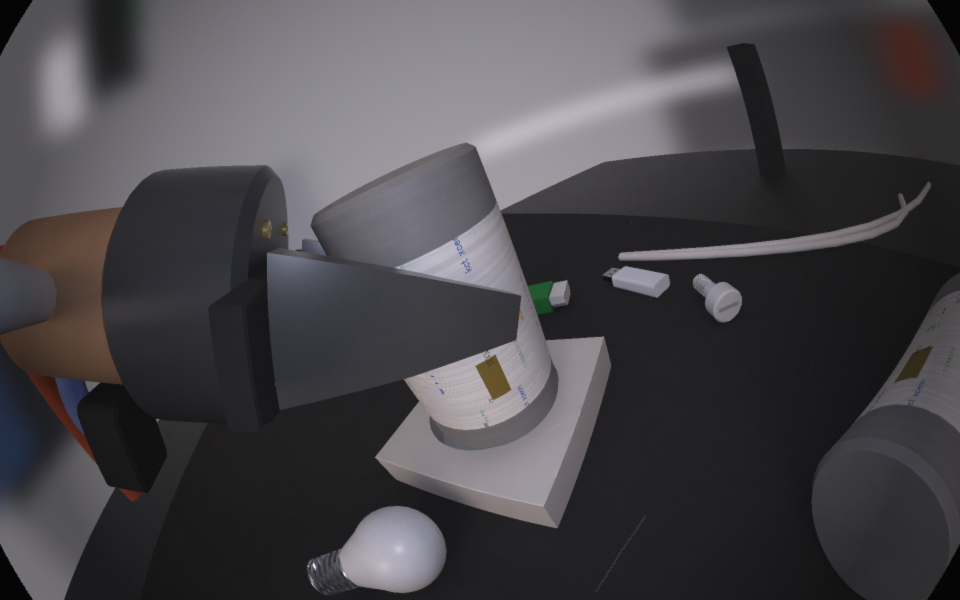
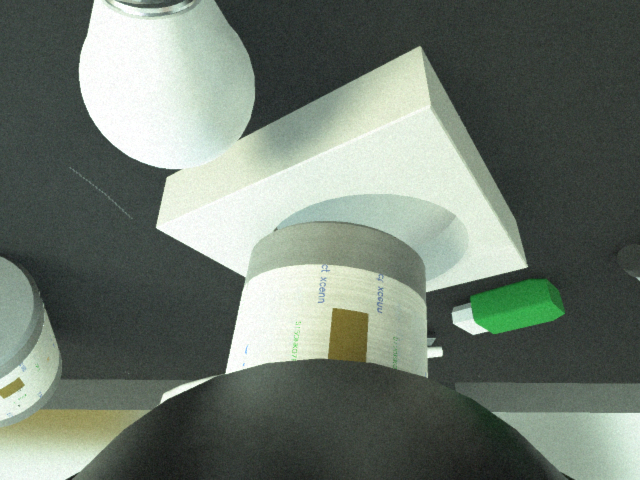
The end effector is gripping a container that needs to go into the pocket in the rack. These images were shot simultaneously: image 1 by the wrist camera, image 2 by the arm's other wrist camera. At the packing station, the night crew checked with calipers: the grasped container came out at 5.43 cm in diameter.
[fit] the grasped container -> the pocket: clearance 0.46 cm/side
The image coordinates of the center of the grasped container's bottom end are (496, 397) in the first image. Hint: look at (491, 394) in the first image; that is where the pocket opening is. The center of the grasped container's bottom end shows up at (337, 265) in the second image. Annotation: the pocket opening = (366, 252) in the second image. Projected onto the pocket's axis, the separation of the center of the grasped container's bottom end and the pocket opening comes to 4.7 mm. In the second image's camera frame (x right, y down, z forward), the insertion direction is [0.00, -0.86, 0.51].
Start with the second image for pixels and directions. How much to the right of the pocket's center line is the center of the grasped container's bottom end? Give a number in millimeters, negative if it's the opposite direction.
-9.4
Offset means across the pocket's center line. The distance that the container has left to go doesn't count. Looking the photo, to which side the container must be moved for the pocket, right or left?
Right
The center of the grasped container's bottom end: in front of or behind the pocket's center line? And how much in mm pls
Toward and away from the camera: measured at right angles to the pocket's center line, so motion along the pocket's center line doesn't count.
1.1 mm in front
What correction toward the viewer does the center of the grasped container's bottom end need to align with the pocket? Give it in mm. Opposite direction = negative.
-1.1
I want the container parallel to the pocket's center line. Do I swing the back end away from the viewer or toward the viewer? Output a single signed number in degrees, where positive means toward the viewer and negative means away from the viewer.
-1
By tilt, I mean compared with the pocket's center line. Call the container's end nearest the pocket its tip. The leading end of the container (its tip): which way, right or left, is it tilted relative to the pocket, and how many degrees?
Right, 6°
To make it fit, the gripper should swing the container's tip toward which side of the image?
Left
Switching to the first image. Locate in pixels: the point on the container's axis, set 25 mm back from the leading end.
(474, 355)
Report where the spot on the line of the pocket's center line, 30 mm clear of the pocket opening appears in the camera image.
(463, 343)
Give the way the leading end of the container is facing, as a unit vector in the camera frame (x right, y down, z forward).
[0.35, 0.81, 0.47]
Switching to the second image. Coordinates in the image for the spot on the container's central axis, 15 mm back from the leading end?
(333, 309)
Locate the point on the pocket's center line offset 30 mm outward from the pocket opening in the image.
(371, 344)
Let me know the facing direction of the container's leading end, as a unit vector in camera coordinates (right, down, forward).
[0.10, -0.85, 0.52]
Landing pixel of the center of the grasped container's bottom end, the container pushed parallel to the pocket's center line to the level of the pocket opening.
(336, 252)
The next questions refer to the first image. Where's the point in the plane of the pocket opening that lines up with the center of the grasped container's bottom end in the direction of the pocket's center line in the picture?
(500, 404)
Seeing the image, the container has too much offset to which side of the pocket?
The right
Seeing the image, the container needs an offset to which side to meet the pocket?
The left
